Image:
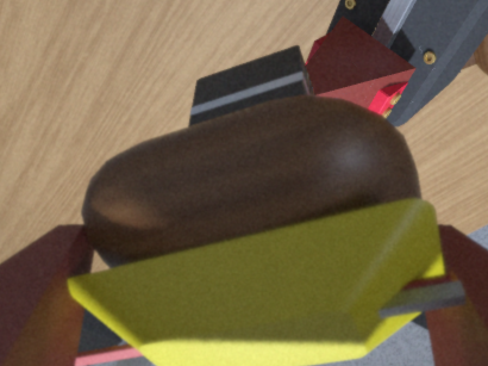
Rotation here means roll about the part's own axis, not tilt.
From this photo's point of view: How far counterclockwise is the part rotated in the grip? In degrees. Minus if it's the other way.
20.7
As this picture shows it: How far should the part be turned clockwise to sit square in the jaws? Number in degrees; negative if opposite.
20.7
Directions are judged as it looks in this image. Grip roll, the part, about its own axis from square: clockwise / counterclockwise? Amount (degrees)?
counterclockwise, 20.7°
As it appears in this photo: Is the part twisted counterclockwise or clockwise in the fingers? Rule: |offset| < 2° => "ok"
counterclockwise
